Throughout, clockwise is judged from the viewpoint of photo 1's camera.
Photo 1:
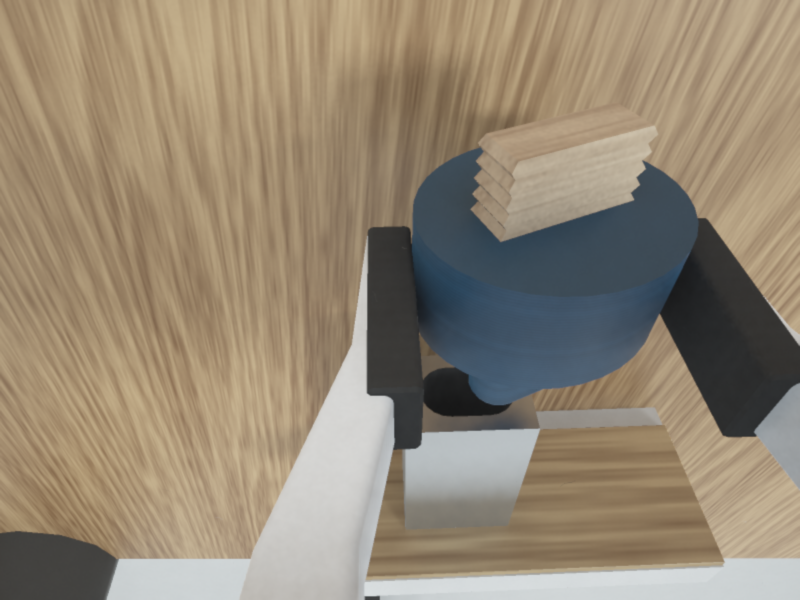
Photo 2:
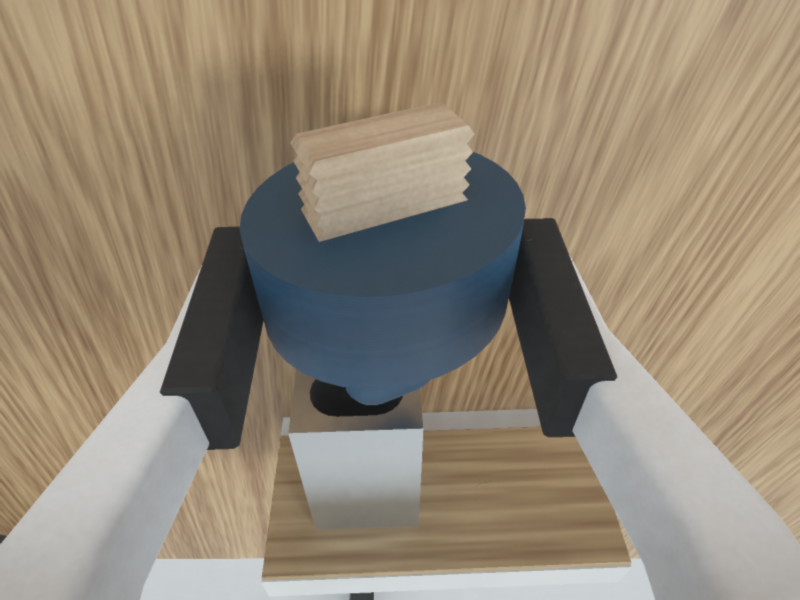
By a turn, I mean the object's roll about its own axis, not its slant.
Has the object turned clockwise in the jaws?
No
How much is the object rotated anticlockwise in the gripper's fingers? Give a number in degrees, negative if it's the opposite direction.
+23
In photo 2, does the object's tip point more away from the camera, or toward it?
Away
